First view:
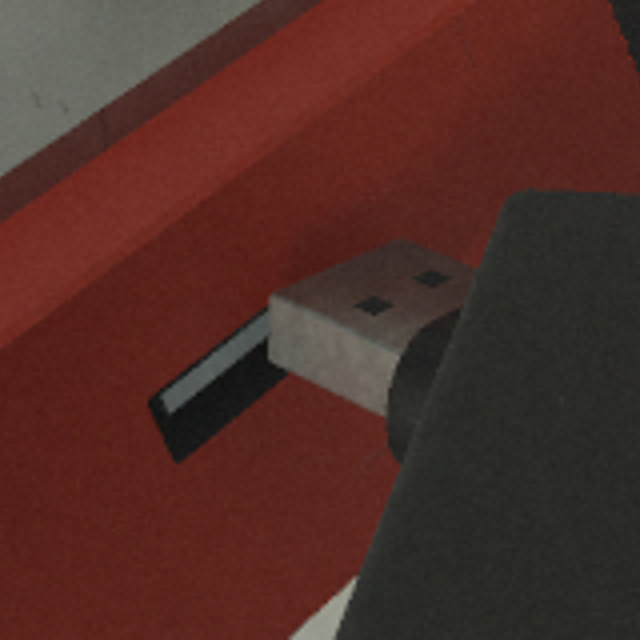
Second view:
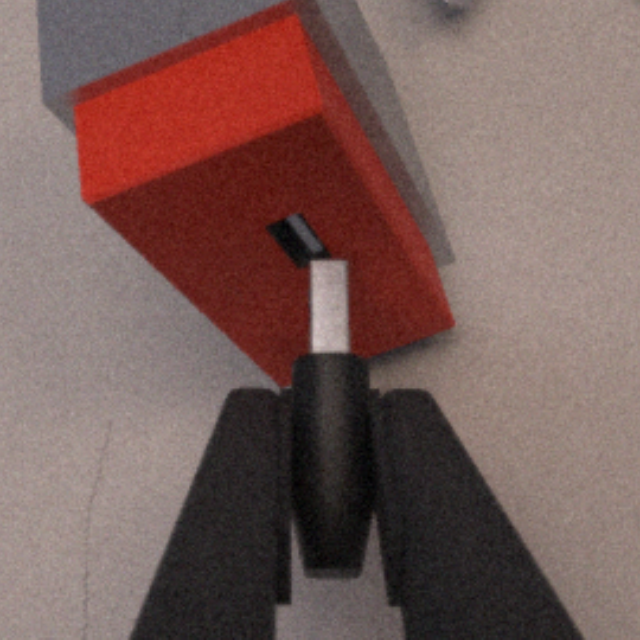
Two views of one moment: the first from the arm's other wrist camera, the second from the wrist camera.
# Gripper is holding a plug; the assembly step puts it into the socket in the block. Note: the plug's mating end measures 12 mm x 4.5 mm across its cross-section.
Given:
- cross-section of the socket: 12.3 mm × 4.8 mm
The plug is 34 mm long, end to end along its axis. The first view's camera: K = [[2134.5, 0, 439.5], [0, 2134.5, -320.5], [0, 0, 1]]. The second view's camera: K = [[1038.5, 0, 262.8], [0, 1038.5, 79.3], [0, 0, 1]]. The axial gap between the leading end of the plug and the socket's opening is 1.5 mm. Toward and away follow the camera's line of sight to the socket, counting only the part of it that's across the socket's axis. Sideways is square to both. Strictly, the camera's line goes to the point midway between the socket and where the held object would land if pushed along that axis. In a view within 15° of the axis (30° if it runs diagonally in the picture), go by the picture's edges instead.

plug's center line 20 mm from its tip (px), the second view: [330, 439]
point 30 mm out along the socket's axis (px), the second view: [358, 486]
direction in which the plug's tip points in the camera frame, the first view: [-0.75, -0.14, 0.65]
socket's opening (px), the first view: [238, 371]

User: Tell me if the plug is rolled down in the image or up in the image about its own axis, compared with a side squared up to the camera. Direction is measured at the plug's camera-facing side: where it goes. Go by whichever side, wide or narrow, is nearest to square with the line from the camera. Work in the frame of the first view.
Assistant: down
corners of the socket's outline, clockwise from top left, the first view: [145, 400], [297, 280], [325, 344], [176, 466]

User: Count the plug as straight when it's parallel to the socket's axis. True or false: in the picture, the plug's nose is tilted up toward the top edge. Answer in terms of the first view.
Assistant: True

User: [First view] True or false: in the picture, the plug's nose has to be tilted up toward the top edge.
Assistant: False

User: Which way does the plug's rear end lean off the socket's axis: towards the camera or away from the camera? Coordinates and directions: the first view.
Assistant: away

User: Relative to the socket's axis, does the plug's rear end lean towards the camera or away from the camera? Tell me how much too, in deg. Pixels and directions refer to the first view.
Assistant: 14.5 deg away
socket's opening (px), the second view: [299, 242]

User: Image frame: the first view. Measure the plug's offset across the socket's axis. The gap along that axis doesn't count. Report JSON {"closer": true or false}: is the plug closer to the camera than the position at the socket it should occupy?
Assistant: {"closer": false}

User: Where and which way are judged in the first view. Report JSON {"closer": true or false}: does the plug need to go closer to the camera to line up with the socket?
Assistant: {"closer": true}
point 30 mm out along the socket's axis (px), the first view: [562, 494]

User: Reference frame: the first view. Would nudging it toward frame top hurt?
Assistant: Yes

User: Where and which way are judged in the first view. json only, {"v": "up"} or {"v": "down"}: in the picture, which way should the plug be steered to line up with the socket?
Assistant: {"v": "down"}
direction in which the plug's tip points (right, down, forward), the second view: [0.01, -0.86, 0.51]

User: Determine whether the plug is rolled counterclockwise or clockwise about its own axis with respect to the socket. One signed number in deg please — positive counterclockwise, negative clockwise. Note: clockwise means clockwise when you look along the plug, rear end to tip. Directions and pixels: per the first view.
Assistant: -19.8

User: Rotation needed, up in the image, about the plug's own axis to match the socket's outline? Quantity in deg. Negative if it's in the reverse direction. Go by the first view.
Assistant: -19.8
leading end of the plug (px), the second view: [327, 275]
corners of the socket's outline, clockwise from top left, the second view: [263, 226], [300, 212], [333, 257], [298, 269]
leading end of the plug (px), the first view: [335, 296]
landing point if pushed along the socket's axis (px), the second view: [324, 265]
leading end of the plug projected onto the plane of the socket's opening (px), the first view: [321, 292]
